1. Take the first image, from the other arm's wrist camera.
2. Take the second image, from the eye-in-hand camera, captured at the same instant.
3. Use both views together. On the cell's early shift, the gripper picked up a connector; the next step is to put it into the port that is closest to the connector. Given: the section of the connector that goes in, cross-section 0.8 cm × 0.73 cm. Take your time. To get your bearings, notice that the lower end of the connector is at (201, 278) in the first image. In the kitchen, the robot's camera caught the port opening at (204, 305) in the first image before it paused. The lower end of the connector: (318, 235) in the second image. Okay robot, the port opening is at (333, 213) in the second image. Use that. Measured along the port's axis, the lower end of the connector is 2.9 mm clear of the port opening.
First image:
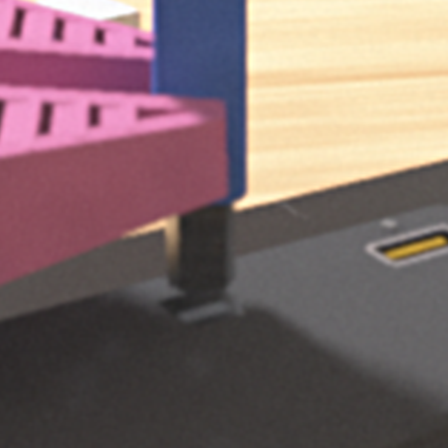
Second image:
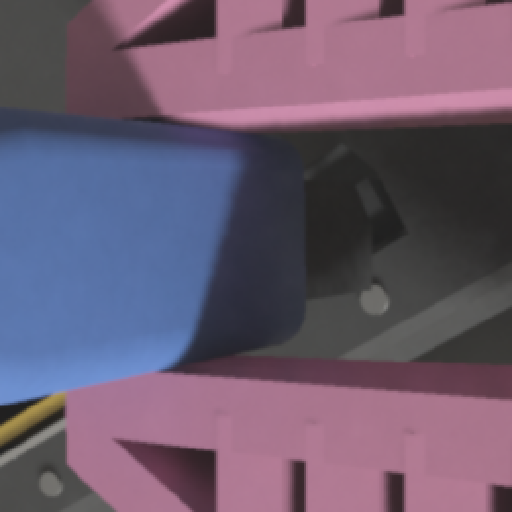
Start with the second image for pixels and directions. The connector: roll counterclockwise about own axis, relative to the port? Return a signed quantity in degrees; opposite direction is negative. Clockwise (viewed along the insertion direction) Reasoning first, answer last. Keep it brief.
Across its tip, its midline runs from (317, 182) to (319, 289)
Matched to the port, that would run from (295, 189) to (342, 282)
So it's rolled about 29° clockwise
So: -29

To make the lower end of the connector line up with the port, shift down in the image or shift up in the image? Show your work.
Tip at (318, 235), port at (333, 213)
Gap along the axis ≈ 2.9 mm
Pushed straight in, it lands at (337, 235)
Its miss has a component of 21.5 px down in the image
Scale that way ≈ 14.19 px/mm
Offset = 21.5 / 14.19 = 1.5 mm
So: Up

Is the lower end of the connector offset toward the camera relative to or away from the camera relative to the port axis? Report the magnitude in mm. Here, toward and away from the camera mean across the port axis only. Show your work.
The second image: tip at (318, 235), port at (333, 213)
The first image: tip at (201, 278), port at (204, 305)
Let g be the gap along the axis, d the offset away from the second image's camera, and s the offset downward in the second image
s ≈ 1.5 mm
In the second image it looks 1.0 mm out along the axis: 0.45 g + 0.89 d - 0.02 s = 1.0
In the first image it looks 3.3 mm out along the axis: 0.88 g + 0.03 d + 0.47 s = 3.3
Solving: g = 3.0 mm, d = -0.3 mm
So: Toward, 0.3 mm

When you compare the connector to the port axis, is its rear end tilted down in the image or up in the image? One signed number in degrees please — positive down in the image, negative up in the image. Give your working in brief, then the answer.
Tip at (318, 235)
30 mm back along its center line: (39, 250)
If it were straight, that would be at (25, 243)
The difference has a component of 7.0 px down in the image
At about 21.14 px/mm, that's 7.0 / 21.14 = 0.3 mm
Its rear end leans asin(0.3 / 30) = 1° that way, so its tip points up in the image
So: 1

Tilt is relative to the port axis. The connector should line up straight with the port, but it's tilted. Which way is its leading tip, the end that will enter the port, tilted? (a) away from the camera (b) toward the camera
a

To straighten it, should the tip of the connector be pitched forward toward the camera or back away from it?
The tip should be pitched forward toward the camera.
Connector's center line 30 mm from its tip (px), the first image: (199, 38)
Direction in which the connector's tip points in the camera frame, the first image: [-0.02, 0.95, 0.31]
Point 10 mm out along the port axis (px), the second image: (261, 213)
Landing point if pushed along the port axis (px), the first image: (200, 299)

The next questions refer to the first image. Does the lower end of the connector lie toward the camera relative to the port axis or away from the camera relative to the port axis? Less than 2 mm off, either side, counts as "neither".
neither

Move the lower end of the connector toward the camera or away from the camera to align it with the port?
Toward
